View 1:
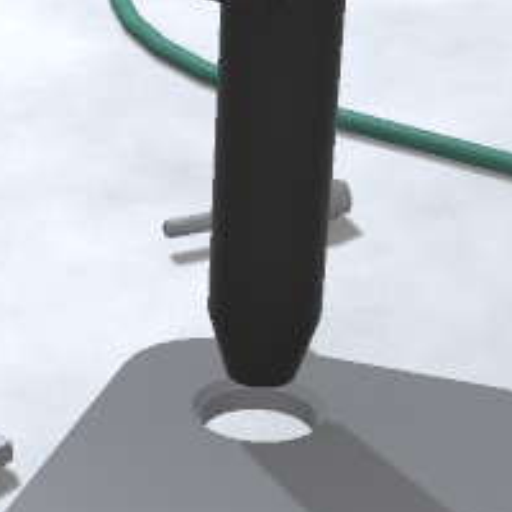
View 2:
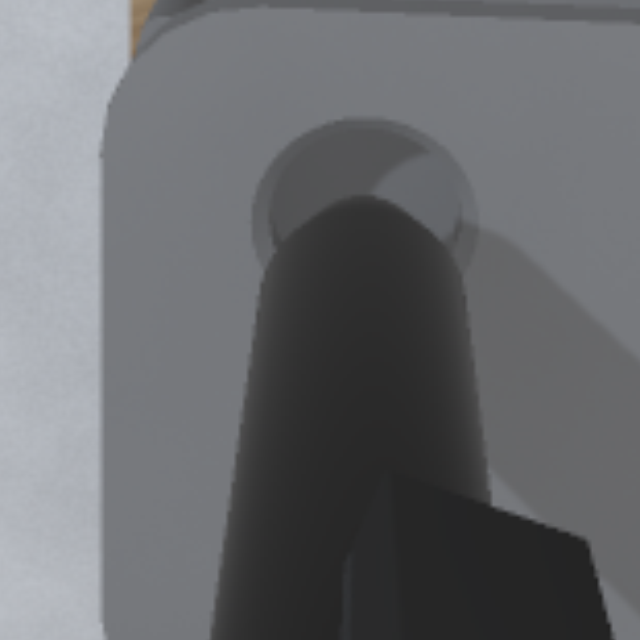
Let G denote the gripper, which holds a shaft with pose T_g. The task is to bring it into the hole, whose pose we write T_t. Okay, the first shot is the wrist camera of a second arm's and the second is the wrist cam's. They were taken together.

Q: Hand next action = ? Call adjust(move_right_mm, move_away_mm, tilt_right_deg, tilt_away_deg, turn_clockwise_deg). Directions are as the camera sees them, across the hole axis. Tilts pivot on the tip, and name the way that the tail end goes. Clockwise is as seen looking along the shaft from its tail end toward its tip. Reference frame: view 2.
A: adjust(0.1, 0.1, 0, 0, 0)
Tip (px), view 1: x=261, y=371
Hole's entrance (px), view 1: x=259, y=407
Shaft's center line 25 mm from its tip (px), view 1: x=269, y=230
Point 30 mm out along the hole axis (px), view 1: x=268, y=240
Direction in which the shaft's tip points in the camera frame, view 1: [-0.07, 0.86, 0.50]
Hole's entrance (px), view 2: x=364, y=225
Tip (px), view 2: x=362, y=252
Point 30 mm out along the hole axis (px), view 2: x=361, y=372
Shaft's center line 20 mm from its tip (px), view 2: x=361, y=351
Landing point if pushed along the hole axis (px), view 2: x=363, y=224
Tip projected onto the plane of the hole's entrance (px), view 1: x=259, y=407
